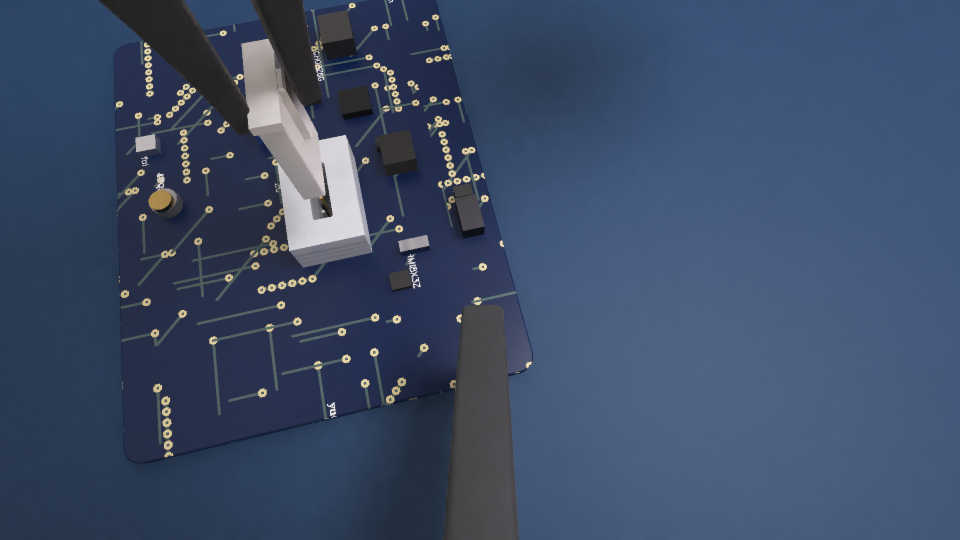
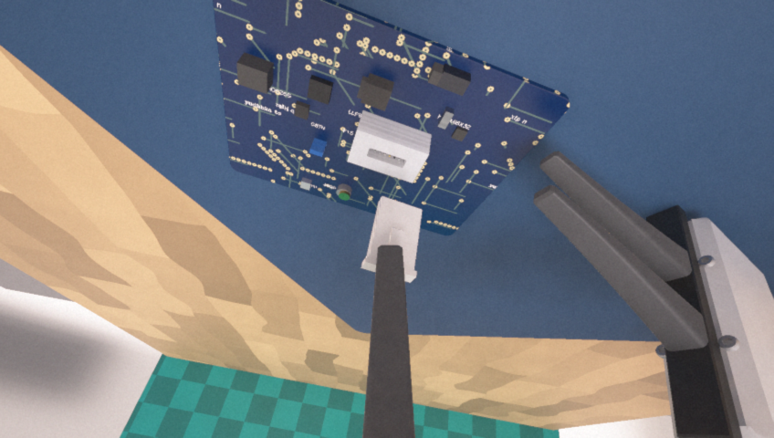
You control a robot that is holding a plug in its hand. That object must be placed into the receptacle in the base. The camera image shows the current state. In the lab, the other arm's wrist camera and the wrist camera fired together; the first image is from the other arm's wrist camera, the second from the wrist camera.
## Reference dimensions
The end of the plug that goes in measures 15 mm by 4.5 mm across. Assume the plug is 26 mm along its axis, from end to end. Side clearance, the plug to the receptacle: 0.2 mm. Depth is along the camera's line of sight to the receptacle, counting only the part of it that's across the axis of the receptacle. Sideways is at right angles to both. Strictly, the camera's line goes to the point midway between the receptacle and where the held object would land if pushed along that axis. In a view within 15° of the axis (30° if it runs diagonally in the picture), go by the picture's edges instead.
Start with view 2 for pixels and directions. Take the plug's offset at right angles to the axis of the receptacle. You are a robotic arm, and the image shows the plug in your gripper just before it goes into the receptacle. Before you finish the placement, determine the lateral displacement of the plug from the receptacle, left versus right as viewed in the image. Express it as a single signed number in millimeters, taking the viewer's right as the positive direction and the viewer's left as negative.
+8 mm

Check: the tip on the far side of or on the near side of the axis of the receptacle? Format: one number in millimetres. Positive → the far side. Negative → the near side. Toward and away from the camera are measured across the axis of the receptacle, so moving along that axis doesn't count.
-2

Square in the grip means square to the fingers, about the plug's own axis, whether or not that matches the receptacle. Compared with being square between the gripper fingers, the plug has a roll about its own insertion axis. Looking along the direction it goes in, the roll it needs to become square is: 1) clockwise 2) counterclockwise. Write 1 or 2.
2

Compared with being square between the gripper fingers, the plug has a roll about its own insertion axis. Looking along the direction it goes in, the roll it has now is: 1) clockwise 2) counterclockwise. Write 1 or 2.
1

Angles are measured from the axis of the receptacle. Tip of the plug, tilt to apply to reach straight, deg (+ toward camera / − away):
-2°

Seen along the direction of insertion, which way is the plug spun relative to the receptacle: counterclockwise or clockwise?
It's spun clockwise.

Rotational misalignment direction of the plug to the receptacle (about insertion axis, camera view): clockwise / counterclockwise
clockwise

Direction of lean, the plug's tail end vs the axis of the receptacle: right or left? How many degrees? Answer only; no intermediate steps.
0°
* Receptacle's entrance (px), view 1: (318, 190)
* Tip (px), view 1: (310, 165)
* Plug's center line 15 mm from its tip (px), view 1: (284, 122)
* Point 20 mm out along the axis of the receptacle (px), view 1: (293, 145)
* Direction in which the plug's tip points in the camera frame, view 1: [0.03, 0.33, 0.94]
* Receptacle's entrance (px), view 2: (386, 158)
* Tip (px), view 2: (400, 205)
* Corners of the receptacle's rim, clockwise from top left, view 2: (369, 147), (407, 160), (402, 168), (366, 156)
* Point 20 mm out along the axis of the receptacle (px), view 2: (377, 197)
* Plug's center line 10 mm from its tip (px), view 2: (396, 229)
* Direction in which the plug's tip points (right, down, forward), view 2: [0.16, -0.82, 0.55]
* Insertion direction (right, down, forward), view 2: [0.15, -0.81, 0.57]
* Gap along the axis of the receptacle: 23 mm
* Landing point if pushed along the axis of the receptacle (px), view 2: (408, 158)
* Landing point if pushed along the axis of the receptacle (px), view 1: (337, 215)
